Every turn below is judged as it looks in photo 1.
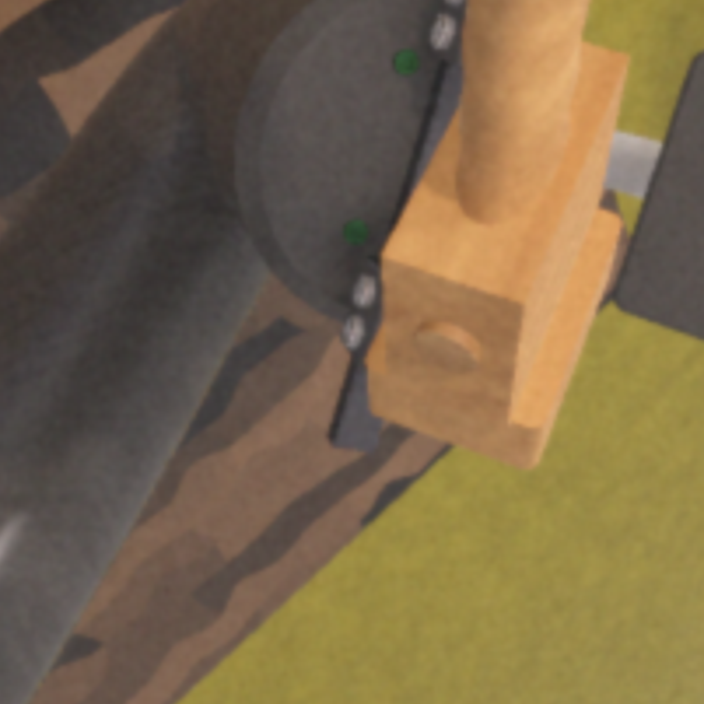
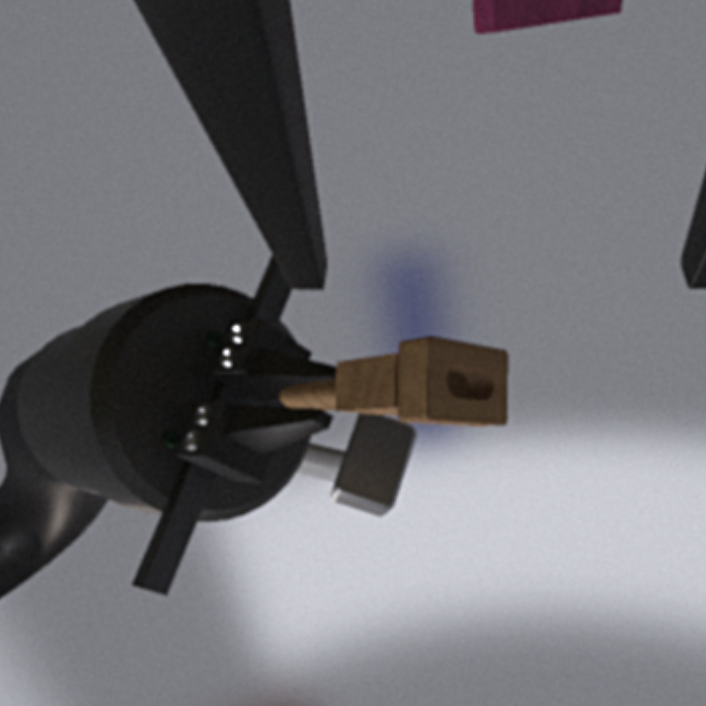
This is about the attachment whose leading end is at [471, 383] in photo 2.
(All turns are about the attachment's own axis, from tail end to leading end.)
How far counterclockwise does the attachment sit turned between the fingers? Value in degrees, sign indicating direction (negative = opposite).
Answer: -22
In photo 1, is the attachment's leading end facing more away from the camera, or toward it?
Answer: Away
